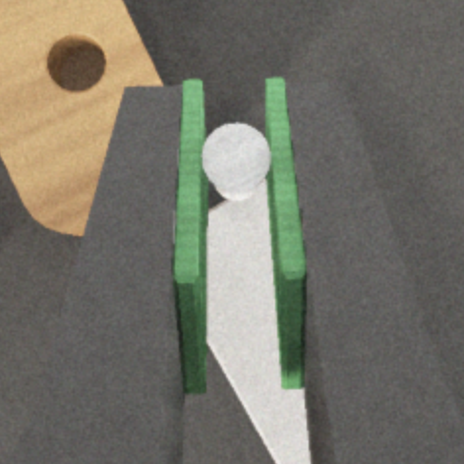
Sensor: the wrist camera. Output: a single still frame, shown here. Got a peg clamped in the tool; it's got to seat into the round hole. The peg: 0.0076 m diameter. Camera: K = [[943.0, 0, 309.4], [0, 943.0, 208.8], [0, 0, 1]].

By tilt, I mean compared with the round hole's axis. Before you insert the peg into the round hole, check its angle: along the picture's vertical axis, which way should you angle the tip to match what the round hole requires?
Down

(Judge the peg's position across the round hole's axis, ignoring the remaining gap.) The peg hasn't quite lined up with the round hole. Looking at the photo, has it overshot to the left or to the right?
It has overshot to the right.

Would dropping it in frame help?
No
